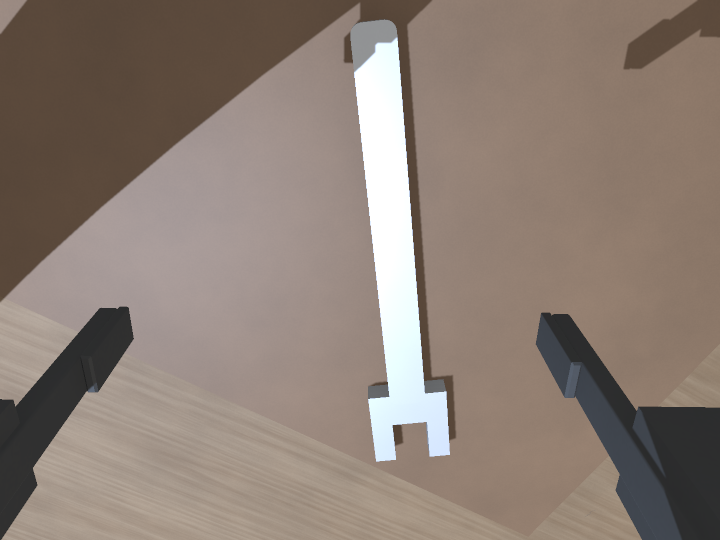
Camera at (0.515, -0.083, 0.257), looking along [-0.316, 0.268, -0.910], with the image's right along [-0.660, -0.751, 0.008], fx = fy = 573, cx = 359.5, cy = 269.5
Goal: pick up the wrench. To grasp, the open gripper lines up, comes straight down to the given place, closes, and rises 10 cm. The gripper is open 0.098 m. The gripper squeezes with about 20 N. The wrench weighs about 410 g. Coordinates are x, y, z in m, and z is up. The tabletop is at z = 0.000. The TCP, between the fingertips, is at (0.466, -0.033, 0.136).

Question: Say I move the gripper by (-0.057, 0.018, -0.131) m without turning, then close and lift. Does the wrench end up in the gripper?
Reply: Yes.
